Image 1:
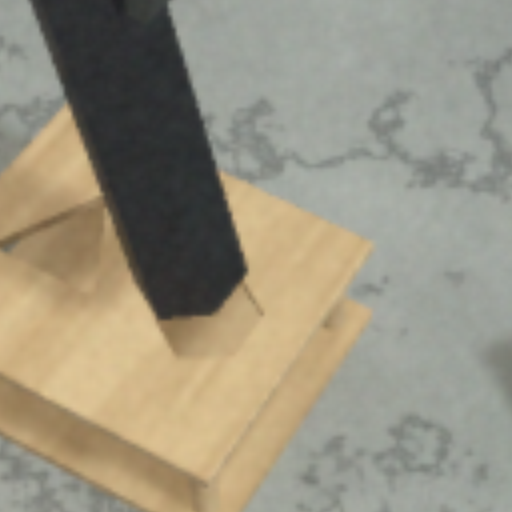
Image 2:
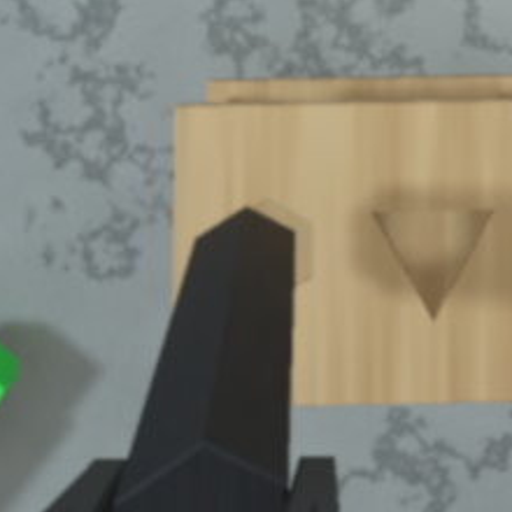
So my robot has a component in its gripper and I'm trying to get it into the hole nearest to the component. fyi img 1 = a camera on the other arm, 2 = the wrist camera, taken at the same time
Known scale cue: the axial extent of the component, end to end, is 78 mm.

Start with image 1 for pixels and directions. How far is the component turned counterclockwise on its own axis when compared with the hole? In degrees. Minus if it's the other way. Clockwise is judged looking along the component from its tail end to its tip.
0

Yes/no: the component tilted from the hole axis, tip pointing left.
no

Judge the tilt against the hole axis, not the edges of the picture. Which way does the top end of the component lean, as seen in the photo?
Left

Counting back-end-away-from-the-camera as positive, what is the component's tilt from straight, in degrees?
6 degrees

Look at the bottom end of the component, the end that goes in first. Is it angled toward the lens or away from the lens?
toward

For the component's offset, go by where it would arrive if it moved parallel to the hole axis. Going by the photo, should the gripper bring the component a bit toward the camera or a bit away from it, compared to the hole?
A bit away from the camera, 3 mm.

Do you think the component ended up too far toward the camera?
Yes

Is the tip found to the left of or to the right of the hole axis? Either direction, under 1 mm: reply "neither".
left

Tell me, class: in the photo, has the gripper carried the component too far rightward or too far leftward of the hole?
It has carried it too far leftward.

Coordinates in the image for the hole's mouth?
(208, 315)

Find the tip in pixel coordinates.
(192, 278)

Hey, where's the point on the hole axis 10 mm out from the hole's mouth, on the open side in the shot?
(205, 282)

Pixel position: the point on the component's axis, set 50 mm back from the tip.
(120, 67)

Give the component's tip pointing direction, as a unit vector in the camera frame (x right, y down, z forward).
[0.09, 0.76, 0.65]

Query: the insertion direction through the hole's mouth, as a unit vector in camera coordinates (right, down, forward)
[-0.07, 0.71, 0.70]

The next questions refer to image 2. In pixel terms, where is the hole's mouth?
(267, 250)

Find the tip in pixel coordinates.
(245, 263)

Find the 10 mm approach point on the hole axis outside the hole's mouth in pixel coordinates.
(254, 271)

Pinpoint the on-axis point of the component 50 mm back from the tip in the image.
(222, 407)

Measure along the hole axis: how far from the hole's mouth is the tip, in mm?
16 mm

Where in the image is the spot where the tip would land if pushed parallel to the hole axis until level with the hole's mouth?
(266, 230)

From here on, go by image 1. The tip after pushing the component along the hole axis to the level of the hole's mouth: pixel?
(197, 331)
